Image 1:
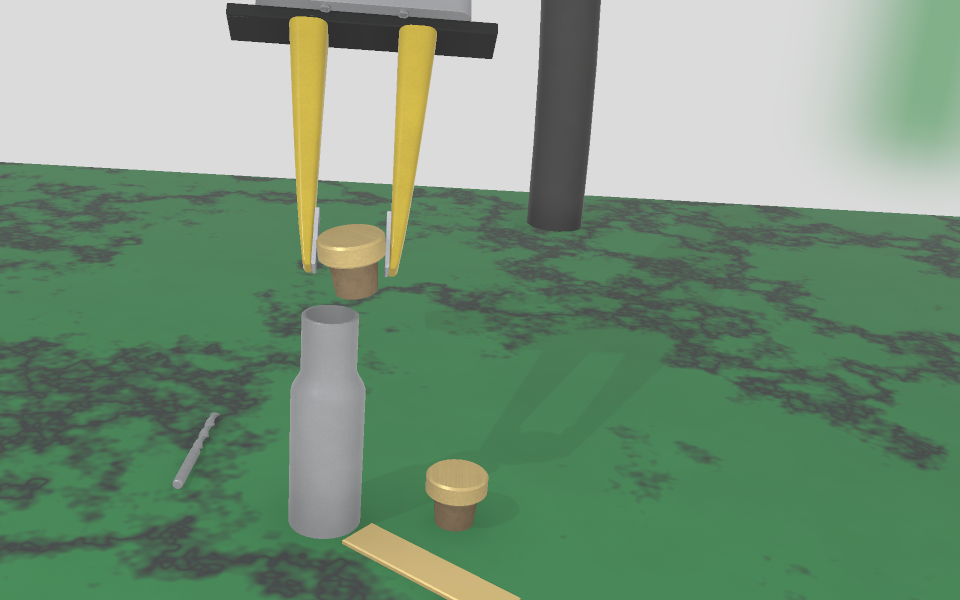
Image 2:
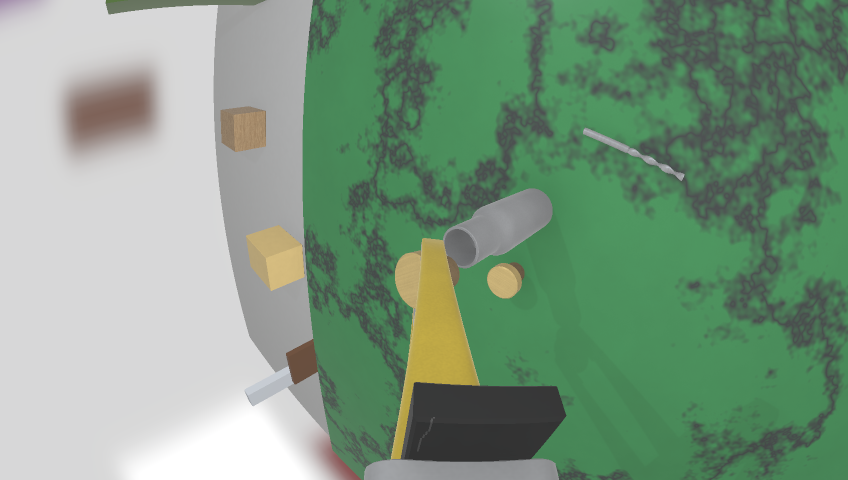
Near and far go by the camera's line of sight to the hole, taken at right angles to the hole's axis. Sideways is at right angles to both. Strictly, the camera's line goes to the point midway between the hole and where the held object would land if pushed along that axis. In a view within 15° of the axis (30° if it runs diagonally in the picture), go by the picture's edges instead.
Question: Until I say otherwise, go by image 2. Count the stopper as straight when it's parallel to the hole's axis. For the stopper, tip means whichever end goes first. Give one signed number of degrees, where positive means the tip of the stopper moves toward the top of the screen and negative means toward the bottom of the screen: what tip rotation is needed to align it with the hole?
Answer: 9
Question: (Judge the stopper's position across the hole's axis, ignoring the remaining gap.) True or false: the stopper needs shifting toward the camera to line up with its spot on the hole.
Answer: True
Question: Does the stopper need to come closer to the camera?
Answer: Yes.
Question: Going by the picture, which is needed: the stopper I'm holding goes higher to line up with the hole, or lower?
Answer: higher
